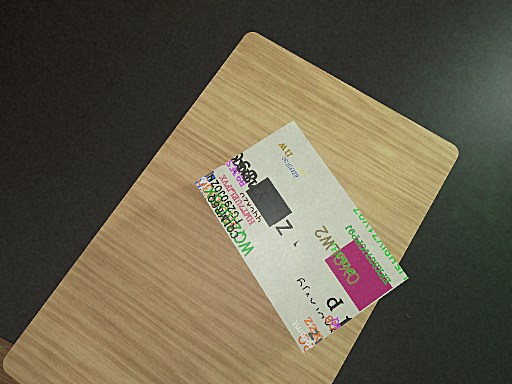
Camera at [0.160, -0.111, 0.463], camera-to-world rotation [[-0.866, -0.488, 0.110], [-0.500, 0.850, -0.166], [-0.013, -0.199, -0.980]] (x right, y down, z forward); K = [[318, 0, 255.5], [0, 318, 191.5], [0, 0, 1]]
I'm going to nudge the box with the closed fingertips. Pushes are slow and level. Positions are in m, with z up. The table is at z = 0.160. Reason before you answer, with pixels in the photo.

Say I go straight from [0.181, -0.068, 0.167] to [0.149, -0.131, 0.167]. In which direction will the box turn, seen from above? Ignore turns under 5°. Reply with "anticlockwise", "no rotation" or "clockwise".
Center of mass: [294, 231]
Path: [215, 287] to [280, 244]
Looking along the push, its line passes 0.003 m right of the center of mass.
That leaves almost no lever to turn it.
Answer: no rotation
